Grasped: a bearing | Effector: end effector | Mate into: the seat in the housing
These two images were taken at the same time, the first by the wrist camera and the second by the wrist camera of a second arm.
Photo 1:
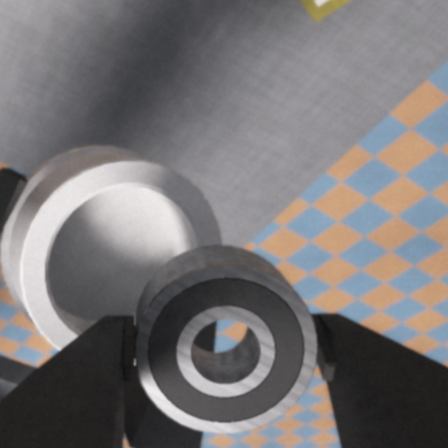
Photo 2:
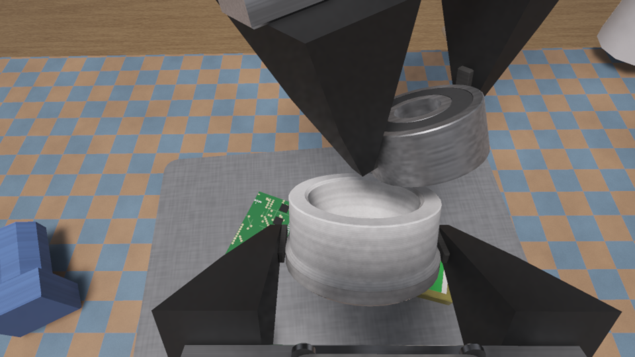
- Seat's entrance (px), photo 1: [127, 267]
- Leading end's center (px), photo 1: [216, 323]
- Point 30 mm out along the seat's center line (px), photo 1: [185, 310]
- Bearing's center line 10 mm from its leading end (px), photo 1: [222, 341]
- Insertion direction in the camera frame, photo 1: [-0.31, -0.22, 0.92]
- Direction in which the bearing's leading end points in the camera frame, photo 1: [0.05, -0.24, 0.97]
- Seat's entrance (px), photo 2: [363, 194]
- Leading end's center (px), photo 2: [426, 155]
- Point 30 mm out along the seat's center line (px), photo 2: [367, 96]
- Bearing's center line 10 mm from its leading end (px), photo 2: [420, 124]
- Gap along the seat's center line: 13 mm
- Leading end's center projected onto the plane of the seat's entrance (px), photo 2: [422, 196]
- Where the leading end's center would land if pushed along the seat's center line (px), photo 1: [189, 304]
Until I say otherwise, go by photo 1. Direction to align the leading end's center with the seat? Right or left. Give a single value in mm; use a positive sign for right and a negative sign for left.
-15
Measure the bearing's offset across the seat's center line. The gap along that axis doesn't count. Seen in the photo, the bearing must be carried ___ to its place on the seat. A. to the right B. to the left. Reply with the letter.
B
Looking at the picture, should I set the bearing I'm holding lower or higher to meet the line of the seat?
higher
